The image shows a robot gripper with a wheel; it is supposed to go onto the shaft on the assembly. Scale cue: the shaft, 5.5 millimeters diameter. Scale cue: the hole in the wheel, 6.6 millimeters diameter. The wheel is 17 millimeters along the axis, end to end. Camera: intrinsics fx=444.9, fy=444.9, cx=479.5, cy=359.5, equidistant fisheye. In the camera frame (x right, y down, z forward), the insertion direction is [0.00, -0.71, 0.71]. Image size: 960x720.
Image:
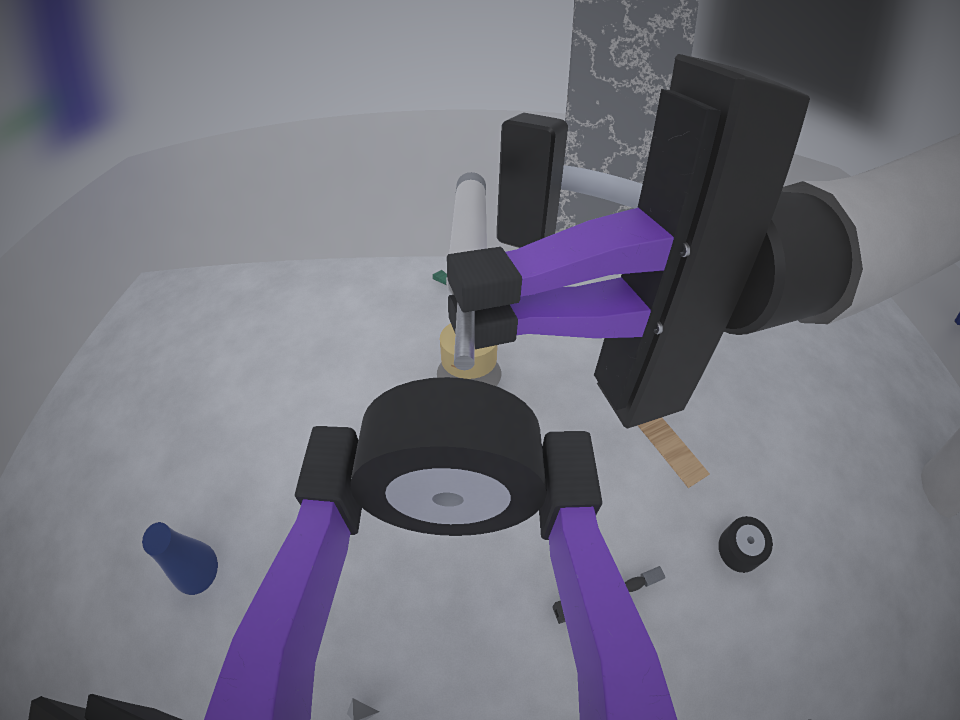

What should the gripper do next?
Shift the wheel 2.5 mm right. Then guide it straight on.
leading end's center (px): (450,434)
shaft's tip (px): (464,363)
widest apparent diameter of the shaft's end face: 21 px
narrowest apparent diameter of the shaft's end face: 14 px
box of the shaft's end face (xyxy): [453, 355, 474, 370]
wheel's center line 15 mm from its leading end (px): (448,492)
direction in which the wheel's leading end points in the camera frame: [0.00, -0.71, 0.70]
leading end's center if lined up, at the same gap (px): (461,434)
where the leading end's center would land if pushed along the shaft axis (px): (454,362)
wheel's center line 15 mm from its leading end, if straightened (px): (448,492)
